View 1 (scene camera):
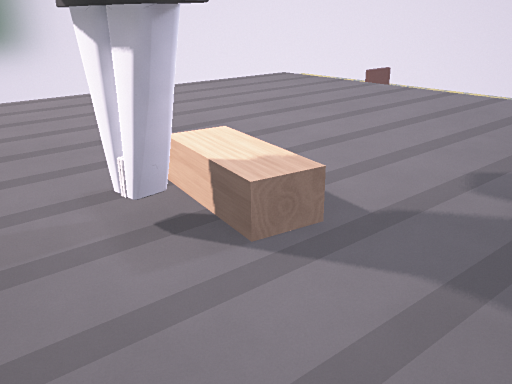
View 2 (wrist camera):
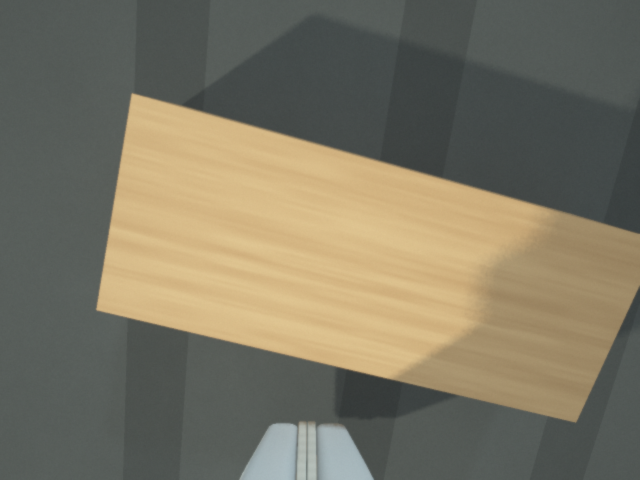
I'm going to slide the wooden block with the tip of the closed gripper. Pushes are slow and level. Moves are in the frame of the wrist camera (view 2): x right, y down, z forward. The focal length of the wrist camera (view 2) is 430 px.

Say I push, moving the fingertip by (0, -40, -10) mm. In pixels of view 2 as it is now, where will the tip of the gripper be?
(303, 273)

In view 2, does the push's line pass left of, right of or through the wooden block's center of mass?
Left of it

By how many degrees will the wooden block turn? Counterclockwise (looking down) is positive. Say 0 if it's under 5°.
-11
